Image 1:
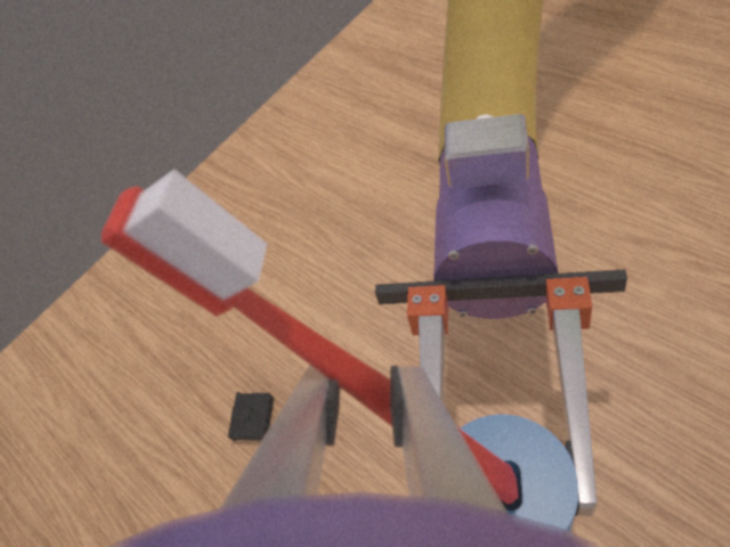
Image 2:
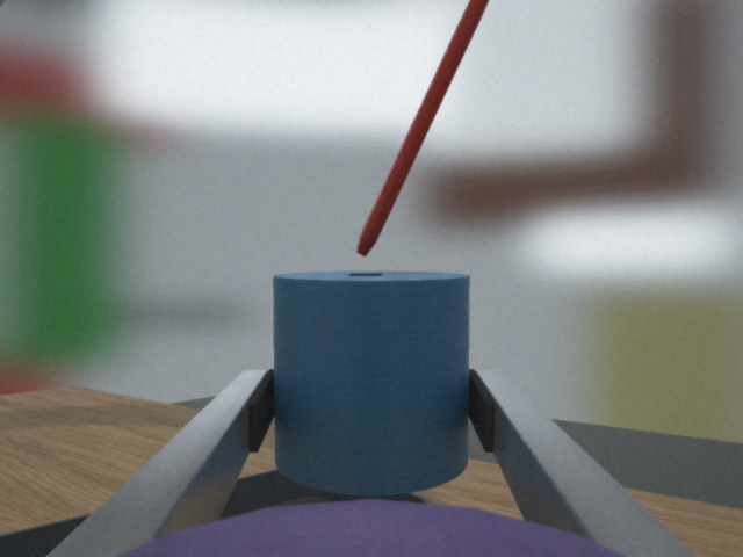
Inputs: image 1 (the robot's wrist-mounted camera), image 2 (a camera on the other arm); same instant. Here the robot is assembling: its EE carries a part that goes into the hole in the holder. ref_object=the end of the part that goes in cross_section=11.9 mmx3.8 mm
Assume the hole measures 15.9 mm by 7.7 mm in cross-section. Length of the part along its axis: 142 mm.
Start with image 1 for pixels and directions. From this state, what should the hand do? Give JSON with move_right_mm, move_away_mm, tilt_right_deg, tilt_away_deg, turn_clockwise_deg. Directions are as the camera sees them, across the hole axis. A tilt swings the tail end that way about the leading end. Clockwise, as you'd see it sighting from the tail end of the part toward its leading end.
{"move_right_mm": -1.2, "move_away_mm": 2.2, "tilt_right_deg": 25, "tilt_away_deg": -3, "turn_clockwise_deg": 4}
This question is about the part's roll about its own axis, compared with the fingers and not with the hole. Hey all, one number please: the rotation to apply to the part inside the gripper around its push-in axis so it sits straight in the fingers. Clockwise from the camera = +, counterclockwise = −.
-3°
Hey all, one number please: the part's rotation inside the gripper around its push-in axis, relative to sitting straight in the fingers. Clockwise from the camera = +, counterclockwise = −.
3°
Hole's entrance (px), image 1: (509, 485)
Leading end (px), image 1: (513, 487)
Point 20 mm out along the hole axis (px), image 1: (507, 464)
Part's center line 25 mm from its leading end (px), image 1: (473, 459)
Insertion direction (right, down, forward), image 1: [0.22, 0.59, 0.77]
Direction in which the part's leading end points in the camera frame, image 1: [0.61, 0.54, 0.58]
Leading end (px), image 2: (360, 253)
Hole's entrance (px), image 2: (365, 274)
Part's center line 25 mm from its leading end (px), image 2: (406, 155)
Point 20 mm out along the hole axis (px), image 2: (365, 187)
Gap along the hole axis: 5 mm
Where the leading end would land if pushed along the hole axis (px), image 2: (360, 274)
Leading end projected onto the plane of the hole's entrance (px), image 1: (513, 492)
